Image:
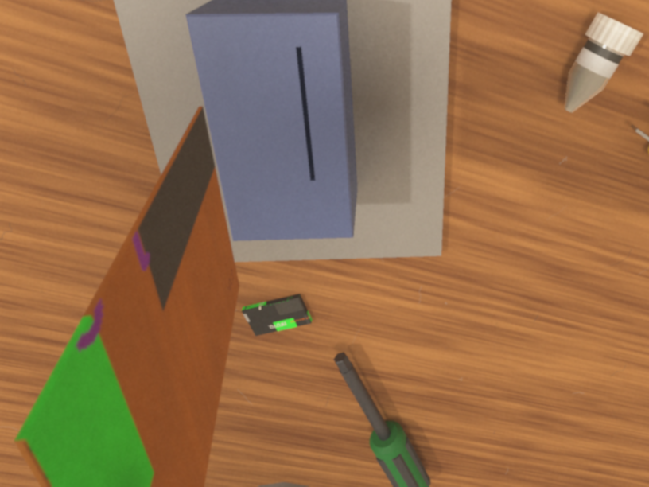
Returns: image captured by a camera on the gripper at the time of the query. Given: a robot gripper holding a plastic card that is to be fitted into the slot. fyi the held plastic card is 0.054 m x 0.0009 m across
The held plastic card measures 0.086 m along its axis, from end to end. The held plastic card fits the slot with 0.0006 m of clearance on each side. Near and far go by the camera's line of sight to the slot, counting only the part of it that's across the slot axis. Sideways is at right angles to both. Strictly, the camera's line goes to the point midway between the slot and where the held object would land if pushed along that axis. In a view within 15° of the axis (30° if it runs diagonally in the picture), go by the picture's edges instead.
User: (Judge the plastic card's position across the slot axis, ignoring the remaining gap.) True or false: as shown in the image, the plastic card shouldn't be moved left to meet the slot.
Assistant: True
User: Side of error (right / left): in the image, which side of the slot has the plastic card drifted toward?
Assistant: Left
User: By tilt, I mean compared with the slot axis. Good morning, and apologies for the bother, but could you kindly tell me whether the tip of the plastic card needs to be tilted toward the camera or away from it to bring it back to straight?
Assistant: Toward
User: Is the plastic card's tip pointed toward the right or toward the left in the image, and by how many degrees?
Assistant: Toward the left, 6°
